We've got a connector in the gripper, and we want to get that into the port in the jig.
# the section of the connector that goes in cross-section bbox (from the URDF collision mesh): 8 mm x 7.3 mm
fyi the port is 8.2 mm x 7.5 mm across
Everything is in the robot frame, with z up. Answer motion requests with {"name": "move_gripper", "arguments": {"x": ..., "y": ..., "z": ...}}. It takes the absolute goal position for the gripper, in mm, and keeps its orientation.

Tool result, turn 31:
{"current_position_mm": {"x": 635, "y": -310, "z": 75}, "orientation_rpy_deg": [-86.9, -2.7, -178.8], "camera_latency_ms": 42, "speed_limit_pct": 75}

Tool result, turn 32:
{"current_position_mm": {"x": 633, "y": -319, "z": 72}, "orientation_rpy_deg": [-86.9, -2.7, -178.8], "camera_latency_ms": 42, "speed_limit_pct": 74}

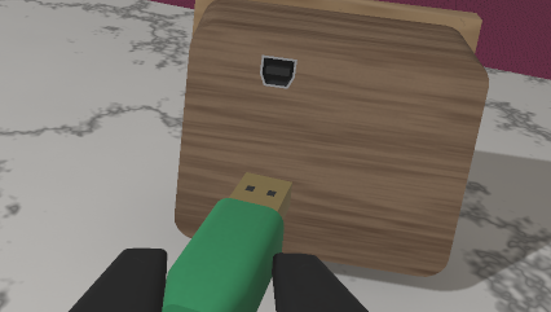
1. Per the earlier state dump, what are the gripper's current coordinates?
{"x": 633, "y": -319, "z": 72}
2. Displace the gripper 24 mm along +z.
{"name": "move_gripper", "arguments": {"x": 633, "y": -319, "z": 96}}
